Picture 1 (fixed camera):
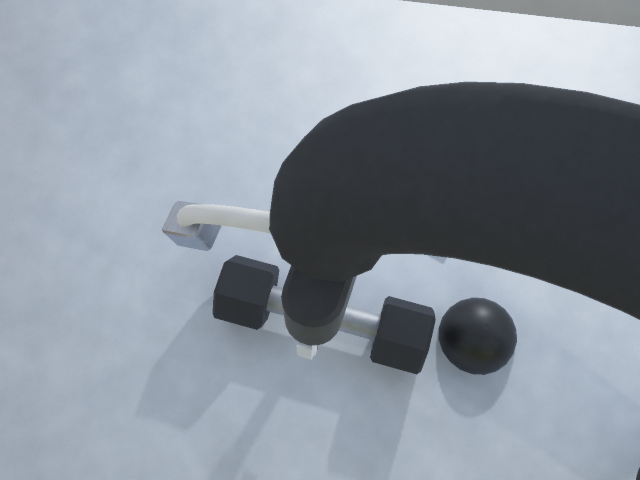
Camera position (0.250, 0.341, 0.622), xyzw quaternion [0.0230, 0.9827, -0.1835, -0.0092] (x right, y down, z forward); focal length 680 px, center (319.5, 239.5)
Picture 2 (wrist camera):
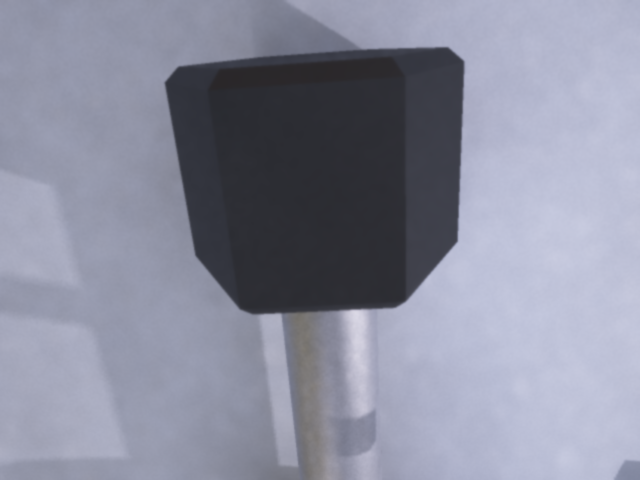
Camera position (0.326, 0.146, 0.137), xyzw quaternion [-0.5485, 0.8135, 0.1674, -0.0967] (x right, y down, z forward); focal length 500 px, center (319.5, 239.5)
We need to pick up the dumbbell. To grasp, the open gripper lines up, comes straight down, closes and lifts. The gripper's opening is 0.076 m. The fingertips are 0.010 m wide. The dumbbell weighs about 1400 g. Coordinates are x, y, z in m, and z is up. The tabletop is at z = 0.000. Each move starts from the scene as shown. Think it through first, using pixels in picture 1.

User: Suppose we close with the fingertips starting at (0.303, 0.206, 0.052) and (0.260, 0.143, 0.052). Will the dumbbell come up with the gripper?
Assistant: Open fingertips: (244, 336) and (291, 264)
Their height above the table: 0.052 m
Way in: clear.
The fingers overlap it by 0.003 m from their tips.
They meet a corner or a slope.
That's too steep for friction to hold.
Answer: No

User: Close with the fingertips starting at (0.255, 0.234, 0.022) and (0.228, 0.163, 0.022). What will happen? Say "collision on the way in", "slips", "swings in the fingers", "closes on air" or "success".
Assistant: Open fingertips: (301, 373) and (328, 294)
Their height above the table: 0.022 m
Way in: clear.
The fingers overlap it by 0.017 m from their tips.
Width at the pads: 0.023 m
Once gripped, the pads press on it head-on.
Weight: about 1400 g
Center of mass: (323, 312), 0.002 m horizontally from the middle of where it's gripped
The pads can hold that.
Answer: success

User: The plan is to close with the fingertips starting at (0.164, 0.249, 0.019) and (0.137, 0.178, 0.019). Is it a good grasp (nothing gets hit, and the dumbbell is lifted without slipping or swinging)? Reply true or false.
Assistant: Open fingertips: (405, 385) and (428, 306)
Their height above the table: 0.019 m
Way in: clear.
The fingers overlap it by 0.035 m from their tips.
Width at the pads: 0.062 m
Once gripped, the pads press on it head-on.
Weight: about 1400 g
Center of mass: (323, 312), 0.089 m horizontally from the middle of where it's gripped
That's more twist than the pads can resist.
Answer: false

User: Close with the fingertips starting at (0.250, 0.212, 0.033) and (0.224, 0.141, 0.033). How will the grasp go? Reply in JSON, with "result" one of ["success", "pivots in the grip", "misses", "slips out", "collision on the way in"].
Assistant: Open fingertips: (305, 345) and (331, 267)
Their height above the table: 0.033 m
Way in: clear.
The fingers overlap it by 0.006 m from their tips.
They meet a corner or a slope.
That's too steep for friction to hold.
Answer: {"result": "slips out"}

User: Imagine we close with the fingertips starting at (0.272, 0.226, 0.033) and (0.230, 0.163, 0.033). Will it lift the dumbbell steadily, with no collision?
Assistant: Open fingertips: (281, 363) and (326, 291)
Their height above the table: 0.033 m
Way in: clear.
The fingers overlap it by 0.006 m from their tips.
They meet a corner or a slope.
That's too steep for friction to hold.
Answer: No.
